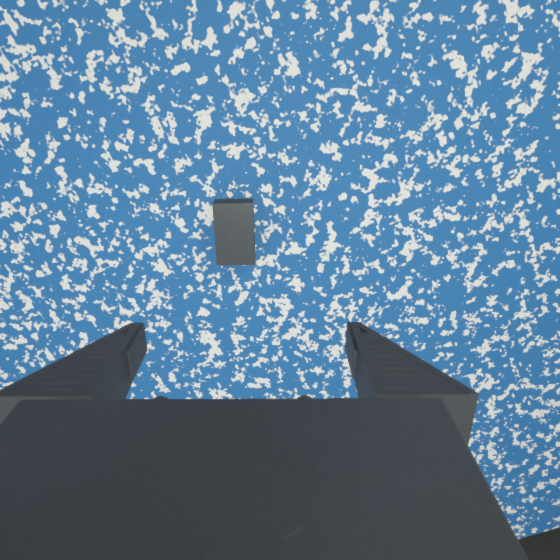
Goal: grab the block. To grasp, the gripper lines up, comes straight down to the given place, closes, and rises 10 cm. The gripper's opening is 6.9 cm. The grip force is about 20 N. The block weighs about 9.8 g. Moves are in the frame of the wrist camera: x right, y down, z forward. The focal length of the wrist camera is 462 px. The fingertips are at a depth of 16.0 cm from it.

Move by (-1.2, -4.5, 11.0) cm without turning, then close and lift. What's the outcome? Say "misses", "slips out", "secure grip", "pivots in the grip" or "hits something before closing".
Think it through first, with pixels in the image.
Open fingertips: (180, 235) and (298, 235)
Their height above the table: 1.8 cm
Way in: clear.
Between the pads: nothing. They close 0.5 cm short of it.
Answer: misses
